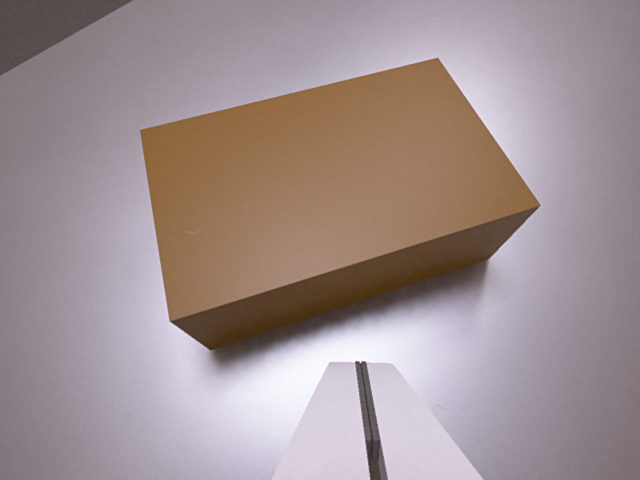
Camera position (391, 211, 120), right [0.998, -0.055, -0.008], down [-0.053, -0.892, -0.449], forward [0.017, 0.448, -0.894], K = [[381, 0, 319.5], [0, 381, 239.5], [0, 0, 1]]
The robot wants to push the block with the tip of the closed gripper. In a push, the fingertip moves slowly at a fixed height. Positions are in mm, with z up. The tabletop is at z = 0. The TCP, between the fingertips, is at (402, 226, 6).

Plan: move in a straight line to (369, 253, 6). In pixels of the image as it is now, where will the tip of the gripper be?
(244, 286)

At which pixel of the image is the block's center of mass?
(327, 199)

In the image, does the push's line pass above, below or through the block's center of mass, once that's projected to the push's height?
Below it

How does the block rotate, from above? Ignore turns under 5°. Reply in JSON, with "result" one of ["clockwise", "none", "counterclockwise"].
{"result": "clockwise"}
